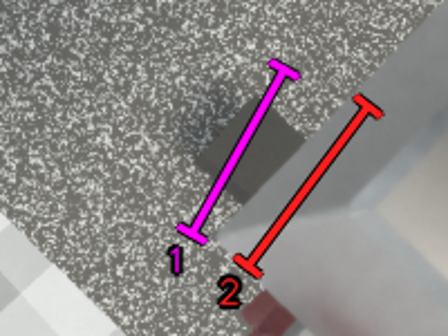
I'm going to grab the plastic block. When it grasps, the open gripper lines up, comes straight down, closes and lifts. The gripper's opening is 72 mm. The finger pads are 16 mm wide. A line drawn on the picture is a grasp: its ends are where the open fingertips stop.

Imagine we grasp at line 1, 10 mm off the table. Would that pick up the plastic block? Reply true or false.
true
